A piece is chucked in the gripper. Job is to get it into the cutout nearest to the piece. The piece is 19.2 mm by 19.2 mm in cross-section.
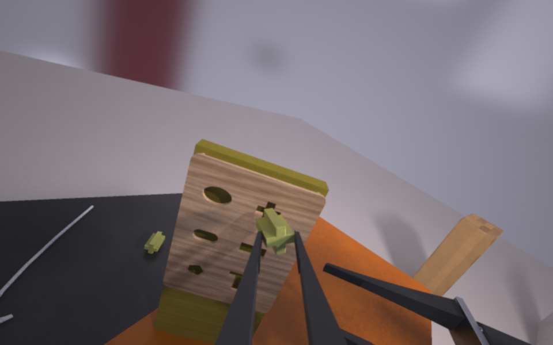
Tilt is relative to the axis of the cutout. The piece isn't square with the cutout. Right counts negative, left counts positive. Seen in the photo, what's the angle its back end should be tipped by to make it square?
18°
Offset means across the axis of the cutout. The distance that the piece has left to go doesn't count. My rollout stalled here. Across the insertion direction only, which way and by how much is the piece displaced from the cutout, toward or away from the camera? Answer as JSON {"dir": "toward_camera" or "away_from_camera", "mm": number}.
{"dir": "toward_camera", "mm": 3}
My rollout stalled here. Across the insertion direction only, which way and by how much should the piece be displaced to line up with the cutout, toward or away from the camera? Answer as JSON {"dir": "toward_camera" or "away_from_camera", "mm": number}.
{"dir": "away_from_camera", "mm": 3}
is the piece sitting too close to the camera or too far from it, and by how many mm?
too close to the camera, 3 mm
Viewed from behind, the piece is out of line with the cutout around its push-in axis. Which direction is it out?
Counterclockwise
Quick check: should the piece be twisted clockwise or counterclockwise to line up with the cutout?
clockwise
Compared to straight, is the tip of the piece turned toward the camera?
No
